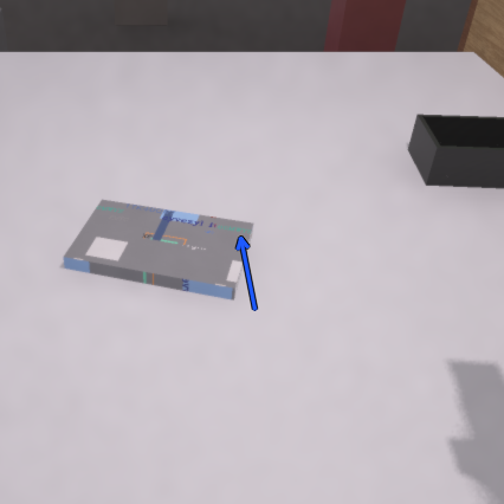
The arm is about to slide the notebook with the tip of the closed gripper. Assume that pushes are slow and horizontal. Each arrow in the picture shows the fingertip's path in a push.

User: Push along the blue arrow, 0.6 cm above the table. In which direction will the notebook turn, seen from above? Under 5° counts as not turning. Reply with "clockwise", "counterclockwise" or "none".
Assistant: counterclockwise
